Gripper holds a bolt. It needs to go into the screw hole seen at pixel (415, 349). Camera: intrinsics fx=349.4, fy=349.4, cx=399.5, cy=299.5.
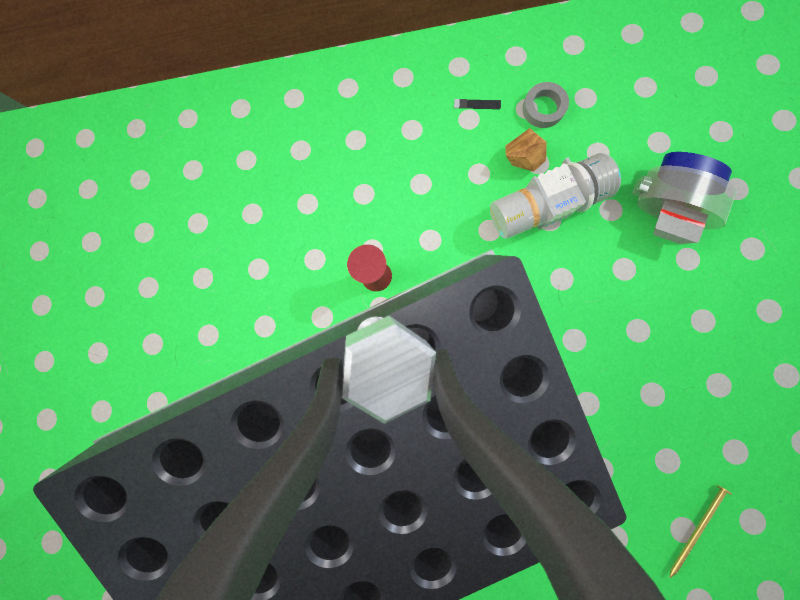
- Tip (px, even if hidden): (375, 335)
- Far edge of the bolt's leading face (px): (378, 352)
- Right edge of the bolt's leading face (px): (393, 331)
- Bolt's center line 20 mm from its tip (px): (380, 349)
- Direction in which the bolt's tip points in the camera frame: [-0.16, -0.15, 0.98]
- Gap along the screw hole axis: 0.9 mm
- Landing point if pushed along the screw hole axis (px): (375, 334)
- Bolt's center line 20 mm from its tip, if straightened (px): (374, 349)

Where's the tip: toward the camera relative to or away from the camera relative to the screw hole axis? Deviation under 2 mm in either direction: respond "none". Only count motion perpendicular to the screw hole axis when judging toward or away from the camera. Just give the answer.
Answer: Toward

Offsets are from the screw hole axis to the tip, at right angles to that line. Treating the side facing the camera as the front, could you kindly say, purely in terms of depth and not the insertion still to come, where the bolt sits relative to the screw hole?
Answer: In front of it
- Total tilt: 6°
